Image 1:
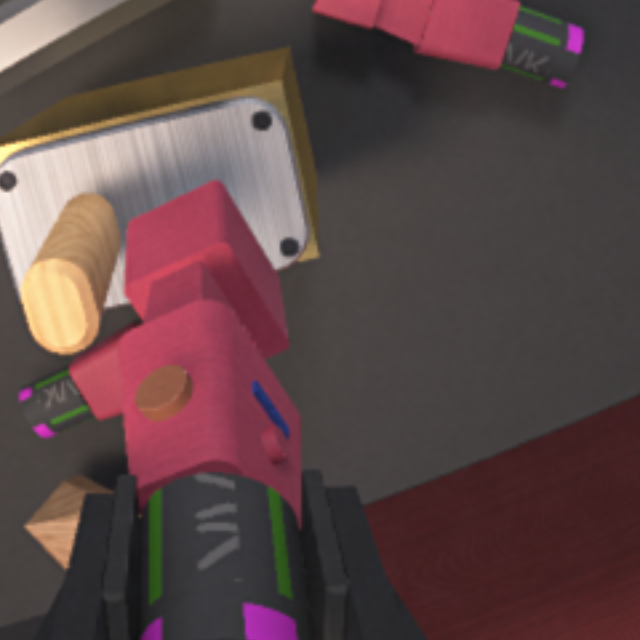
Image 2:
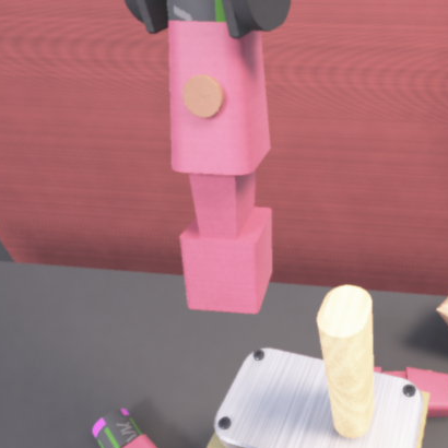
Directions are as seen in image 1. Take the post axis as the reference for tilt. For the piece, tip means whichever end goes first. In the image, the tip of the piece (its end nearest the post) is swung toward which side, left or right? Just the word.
left

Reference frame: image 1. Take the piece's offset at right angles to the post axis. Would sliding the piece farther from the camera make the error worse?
No

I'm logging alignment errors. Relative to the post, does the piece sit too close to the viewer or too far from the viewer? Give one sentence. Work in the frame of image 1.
It sits too close to the viewer.

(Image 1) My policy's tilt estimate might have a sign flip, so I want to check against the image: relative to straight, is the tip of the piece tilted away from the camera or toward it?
The tip is tilted toward the camera.

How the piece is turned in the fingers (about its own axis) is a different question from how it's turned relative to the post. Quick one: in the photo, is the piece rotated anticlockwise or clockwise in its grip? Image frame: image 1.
It's rotated anticlockwise in its grip.

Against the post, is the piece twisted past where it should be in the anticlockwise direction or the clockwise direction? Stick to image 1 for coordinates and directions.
anticlockwise

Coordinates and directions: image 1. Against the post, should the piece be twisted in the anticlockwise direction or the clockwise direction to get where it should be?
clockwise

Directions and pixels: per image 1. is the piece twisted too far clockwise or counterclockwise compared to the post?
counterclockwise

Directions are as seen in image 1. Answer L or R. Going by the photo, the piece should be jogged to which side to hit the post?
L
